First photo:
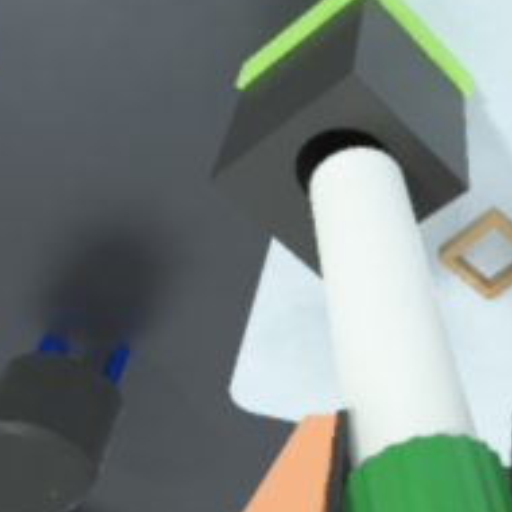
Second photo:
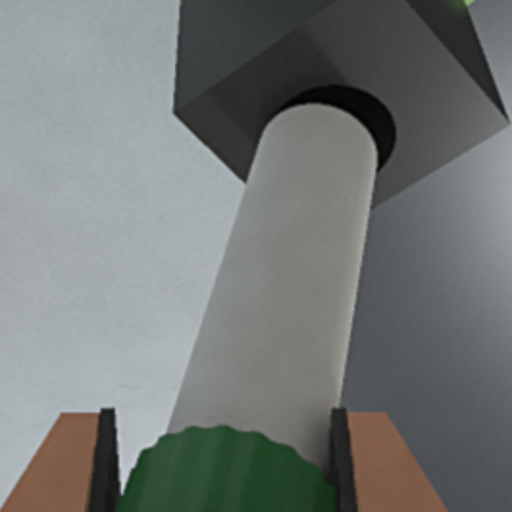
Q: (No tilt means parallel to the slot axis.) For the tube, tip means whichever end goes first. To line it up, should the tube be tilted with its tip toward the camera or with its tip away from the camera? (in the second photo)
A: Tilt it 4.7° with its tip toward the camera.
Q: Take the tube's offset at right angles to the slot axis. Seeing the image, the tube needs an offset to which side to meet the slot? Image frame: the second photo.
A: The right
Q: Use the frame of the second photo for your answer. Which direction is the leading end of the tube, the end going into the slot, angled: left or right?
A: right
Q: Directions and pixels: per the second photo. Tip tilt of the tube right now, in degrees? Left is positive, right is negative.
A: -11.0°
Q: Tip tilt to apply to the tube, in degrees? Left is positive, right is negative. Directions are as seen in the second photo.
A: +11.0°
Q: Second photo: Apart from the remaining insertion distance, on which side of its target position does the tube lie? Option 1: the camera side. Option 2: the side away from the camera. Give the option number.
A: 1
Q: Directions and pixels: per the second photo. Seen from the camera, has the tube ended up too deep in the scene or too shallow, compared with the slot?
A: Too shallow
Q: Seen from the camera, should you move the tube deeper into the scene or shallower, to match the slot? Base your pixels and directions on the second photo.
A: Deeper
